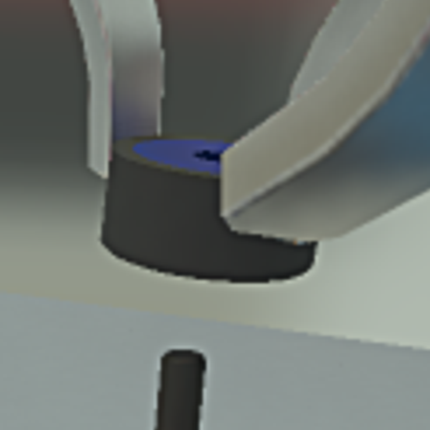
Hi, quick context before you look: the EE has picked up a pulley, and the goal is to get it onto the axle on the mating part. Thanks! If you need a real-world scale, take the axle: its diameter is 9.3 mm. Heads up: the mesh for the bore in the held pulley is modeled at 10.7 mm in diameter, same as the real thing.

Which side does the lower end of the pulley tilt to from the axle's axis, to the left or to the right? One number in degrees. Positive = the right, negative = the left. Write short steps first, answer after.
Lower end at (205, 253)
10 mm back along its center line: (214, 199)
If it were straight, that would be at (211, 199)
The difference has a component of 2.9 px to the right
At about 5.3 px/mm, that's 2.9 / 5.3 = 0.5 mm
Its rear end leans asin(0.5 / 10) = 3° that way, so its lower end points to the left
=> -3
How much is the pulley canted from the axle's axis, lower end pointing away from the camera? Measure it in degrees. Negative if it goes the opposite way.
3
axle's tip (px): (184, 353)
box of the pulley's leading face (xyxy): [100, 226, 312, 284]
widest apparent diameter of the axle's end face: 37 px
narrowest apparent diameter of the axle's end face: 9 px
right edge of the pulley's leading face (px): (312, 266)
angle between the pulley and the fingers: 9°
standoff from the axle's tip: 20.7 mm
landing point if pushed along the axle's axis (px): (194, 359)
